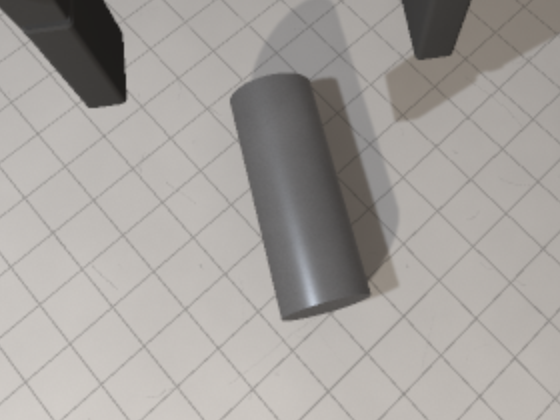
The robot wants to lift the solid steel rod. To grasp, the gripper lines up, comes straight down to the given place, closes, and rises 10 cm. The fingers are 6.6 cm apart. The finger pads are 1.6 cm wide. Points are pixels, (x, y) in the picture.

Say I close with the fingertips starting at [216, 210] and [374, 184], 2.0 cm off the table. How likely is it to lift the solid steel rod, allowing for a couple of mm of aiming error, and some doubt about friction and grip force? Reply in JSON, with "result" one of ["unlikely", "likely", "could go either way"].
{"result": "could go either way"}
